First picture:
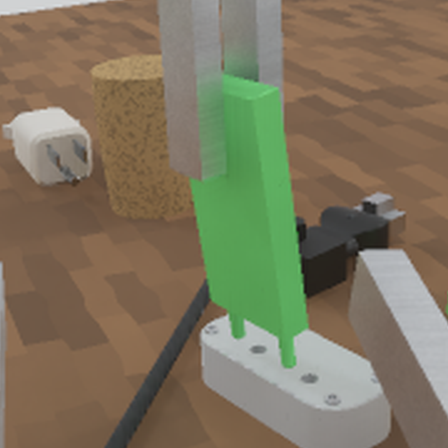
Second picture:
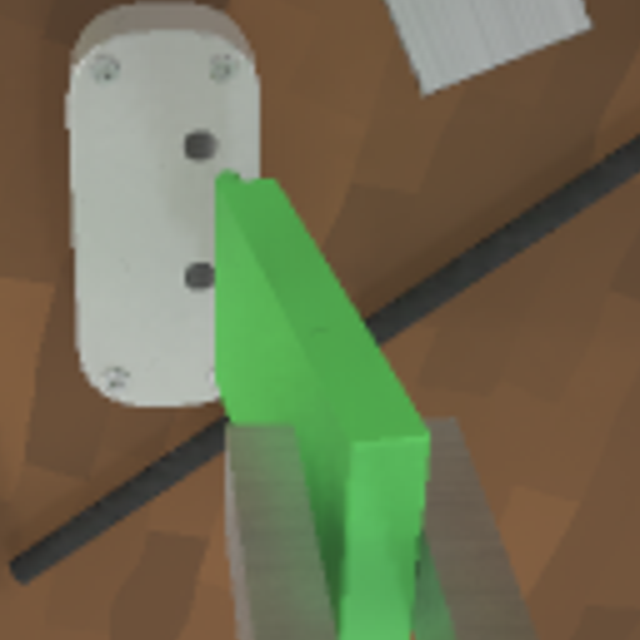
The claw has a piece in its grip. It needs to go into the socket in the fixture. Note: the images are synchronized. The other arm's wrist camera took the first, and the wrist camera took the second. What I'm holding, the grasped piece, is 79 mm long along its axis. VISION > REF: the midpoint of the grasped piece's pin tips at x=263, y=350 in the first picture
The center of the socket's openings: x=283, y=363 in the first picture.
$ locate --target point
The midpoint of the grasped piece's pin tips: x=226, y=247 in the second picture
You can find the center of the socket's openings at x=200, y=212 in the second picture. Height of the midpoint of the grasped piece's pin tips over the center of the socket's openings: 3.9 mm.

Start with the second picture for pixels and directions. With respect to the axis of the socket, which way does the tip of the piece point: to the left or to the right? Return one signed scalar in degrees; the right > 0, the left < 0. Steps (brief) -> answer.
Tip at x=226, y=247
50 mm back along its center line: x=311, y=423
If it were straight, that would be at x=256, y=428
The difference has a component of 55.2 px to the right
At about 8.54 px/mm, that's 55.2 / 8.54 = 6.5 mm
Its tail end leans asin(6.5 / 50) = 7° that way, so its tip points to the left
So: -7
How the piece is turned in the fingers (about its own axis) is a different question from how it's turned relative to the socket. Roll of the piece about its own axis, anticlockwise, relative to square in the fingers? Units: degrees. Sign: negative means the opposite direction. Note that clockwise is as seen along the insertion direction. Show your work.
Across its tip, its midline runs from x=213, y=248 to x=239, y=246
Square in the fingers, that would run from x=213, y=248 to x=239, y=246
So it's rolled about 0°
So: 0
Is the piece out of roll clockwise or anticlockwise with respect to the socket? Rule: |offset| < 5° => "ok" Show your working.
Across its tip, its midline runs from x=213, y=248 to x=239, y=246
Matched to the socket, that would run from x=213, y=248 to x=239, y=246
So it's rolled about 0°
So: ok
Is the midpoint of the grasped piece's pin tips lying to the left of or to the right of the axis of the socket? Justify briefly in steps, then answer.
Tip at x=226, y=247, socket at x=200, y=212
Gap along the axis ≈ 3.9 mm
Pushed straight in, it lands at x=224, y=236
Its miss has a component of 20.9 px to the right
Scale that way ≈ 6.77 px/mm
Offset = 20.9 / 6.77 = 3.1 mm
So: right
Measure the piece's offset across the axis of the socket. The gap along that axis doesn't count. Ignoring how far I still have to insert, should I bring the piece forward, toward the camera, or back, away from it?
I should bring it forward.
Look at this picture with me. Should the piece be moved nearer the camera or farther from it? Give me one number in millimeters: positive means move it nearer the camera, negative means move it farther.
+4.5 mm
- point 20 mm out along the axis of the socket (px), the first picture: x=282, y=299
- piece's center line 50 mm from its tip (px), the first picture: x=239, y=189
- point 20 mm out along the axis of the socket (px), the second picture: x=208, y=271
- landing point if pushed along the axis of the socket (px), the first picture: x=263, y=362
